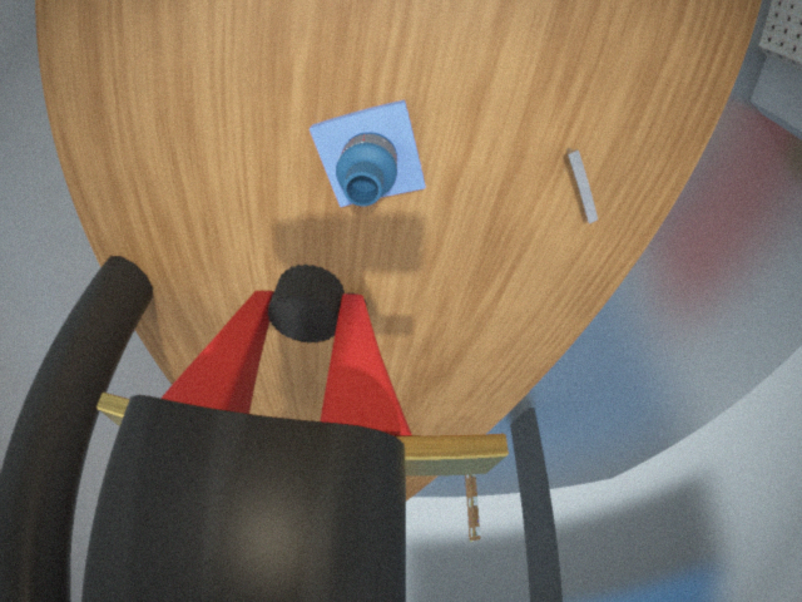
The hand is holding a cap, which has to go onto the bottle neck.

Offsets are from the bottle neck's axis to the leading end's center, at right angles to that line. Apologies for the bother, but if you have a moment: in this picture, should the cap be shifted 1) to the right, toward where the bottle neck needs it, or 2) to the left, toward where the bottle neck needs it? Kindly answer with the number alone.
1
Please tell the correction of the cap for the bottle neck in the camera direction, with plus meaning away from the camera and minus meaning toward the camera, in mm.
-13.1 mm
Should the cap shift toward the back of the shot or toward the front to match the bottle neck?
Toward the front
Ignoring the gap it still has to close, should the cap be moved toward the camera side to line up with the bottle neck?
Yes
